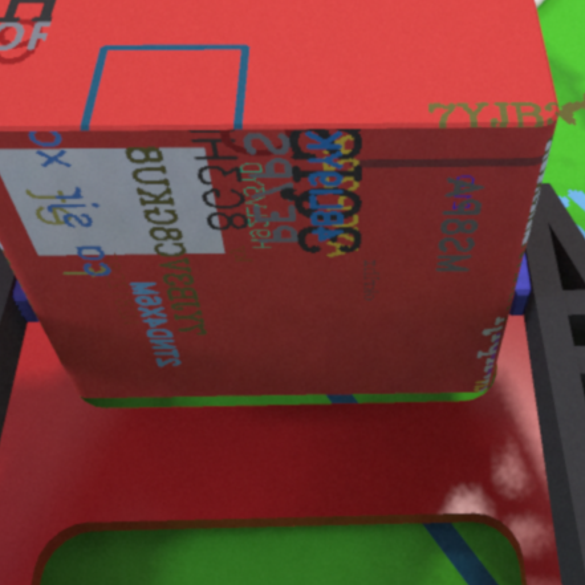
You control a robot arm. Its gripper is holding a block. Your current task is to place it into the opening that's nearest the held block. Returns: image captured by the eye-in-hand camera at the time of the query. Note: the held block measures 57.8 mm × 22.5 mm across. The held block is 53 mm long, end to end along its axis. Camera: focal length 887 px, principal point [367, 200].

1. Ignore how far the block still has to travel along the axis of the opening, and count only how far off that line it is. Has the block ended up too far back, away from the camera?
No

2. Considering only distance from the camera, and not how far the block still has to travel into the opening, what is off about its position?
It is too close to the camera

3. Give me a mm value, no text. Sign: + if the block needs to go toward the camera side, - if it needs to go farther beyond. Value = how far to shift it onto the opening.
-9
